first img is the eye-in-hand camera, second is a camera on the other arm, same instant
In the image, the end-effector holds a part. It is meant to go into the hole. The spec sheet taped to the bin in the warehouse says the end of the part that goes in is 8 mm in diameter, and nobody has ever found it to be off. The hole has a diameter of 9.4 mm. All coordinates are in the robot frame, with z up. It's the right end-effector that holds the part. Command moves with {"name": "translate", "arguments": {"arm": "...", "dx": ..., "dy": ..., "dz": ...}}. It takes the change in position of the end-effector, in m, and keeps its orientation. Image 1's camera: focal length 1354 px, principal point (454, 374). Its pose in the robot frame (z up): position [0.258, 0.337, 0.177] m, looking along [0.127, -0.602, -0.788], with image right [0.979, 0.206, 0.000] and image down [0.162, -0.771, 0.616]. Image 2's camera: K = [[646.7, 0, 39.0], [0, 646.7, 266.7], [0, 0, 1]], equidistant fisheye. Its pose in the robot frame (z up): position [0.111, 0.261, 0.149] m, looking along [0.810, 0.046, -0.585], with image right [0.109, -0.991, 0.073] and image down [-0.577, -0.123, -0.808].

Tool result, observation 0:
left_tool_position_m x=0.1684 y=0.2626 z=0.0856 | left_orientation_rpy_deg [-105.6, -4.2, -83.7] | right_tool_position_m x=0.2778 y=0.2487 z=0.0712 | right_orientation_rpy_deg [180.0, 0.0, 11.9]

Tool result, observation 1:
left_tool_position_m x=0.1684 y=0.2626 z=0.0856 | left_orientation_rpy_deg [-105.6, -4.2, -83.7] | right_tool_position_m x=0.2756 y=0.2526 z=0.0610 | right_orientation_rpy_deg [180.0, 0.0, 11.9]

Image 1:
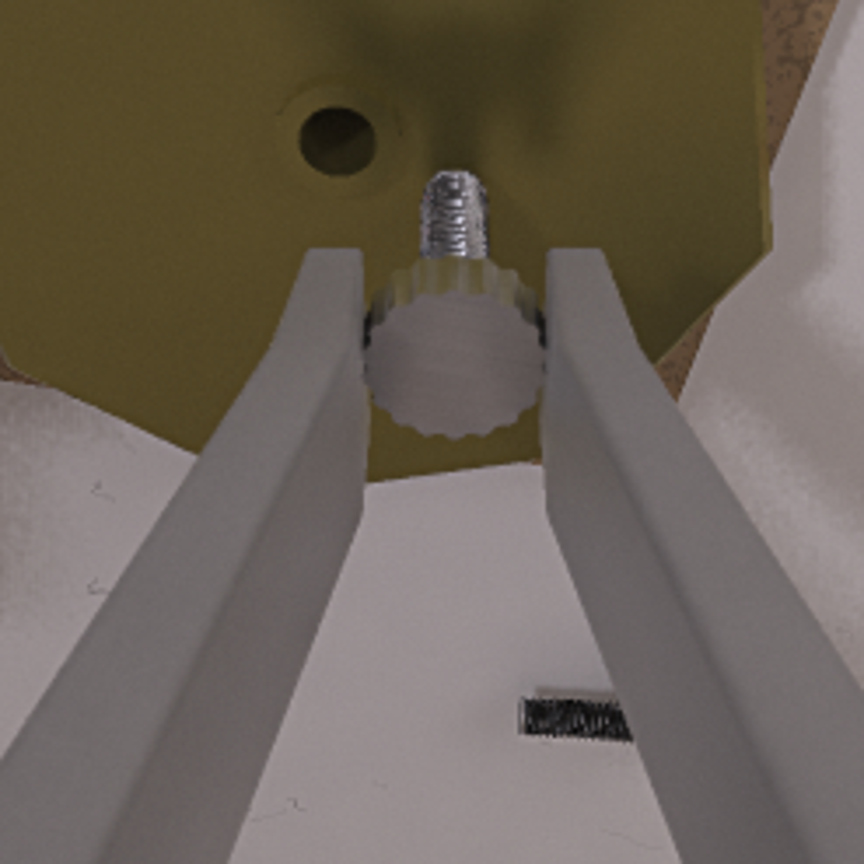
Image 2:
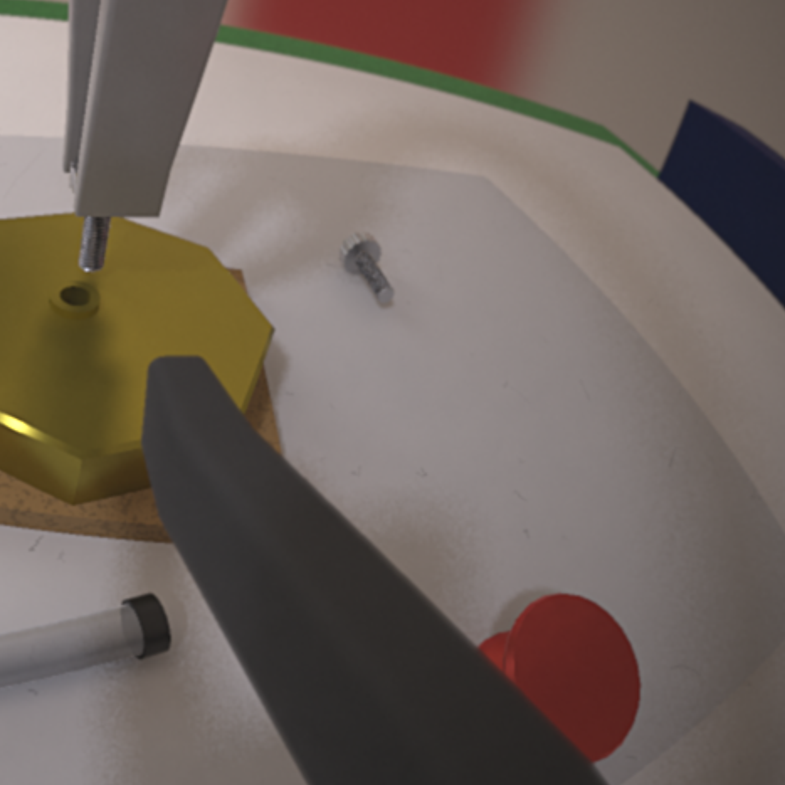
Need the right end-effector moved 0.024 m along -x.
{"name": "translate", "arguments": {"arm": "right", "dx": -0.0240, "dy": 0.0000, "dz": 0.0000}}

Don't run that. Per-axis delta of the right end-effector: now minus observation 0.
x=-0.0022 y=0.0039 z=-0.0102

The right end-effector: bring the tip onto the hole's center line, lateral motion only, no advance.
{"name": "translate", "arguments": {"arm": "right", "dx": -0.0150, "dy": 0.0038, "dz": 0.0000}}
